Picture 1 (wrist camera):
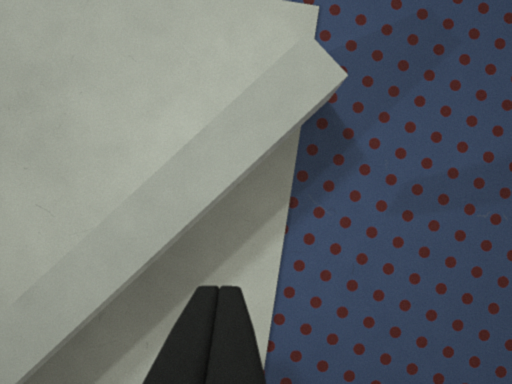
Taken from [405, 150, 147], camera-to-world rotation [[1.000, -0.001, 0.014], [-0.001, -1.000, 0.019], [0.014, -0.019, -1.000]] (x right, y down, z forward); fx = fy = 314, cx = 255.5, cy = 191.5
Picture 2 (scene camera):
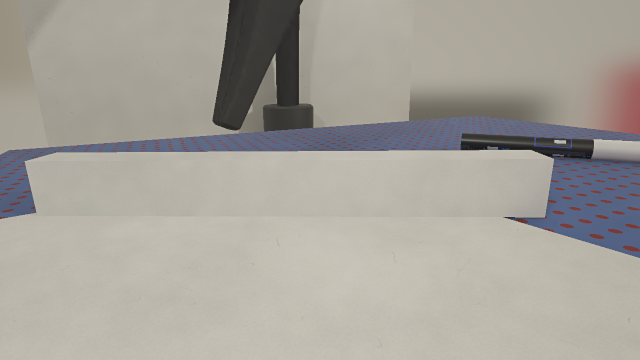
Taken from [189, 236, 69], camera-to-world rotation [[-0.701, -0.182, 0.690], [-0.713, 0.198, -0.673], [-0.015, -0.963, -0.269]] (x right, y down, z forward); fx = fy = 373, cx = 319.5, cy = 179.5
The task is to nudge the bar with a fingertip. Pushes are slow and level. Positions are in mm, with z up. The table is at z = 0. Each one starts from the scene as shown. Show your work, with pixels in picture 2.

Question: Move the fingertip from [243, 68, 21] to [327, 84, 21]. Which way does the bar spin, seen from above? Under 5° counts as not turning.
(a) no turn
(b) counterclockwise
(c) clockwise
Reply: Center of mass: [284, 182]
Path: [508, 186] to [341, 163]
Looking along the push, its line passes 29 mm right of the center of mass.
Pushing on the right turns it counterclockwise.
Answer: b

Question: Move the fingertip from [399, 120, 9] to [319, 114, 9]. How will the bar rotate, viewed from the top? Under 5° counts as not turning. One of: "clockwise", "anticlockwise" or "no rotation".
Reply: Center of mass: [284, 182]
Path: [219, 174] to [312, 200]
Looking along the push, its line passes 1 mm left of the center of mass.
That leaves almost no lever to turn it.
Answer: no rotation
